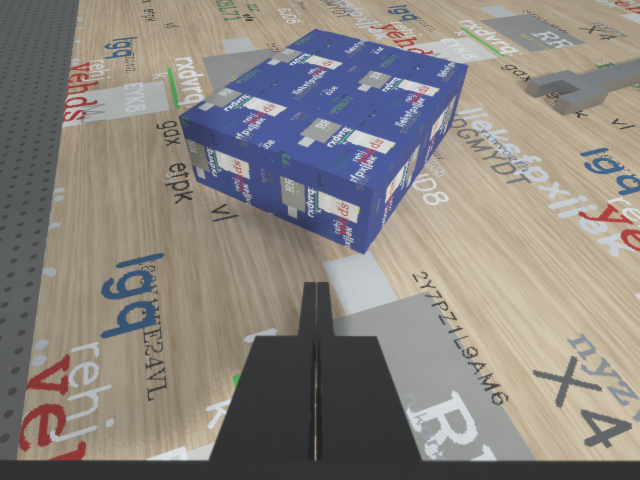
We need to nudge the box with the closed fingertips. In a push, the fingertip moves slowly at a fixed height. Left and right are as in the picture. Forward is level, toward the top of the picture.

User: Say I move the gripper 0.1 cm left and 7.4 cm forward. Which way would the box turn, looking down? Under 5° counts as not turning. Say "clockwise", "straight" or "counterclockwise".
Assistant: straight
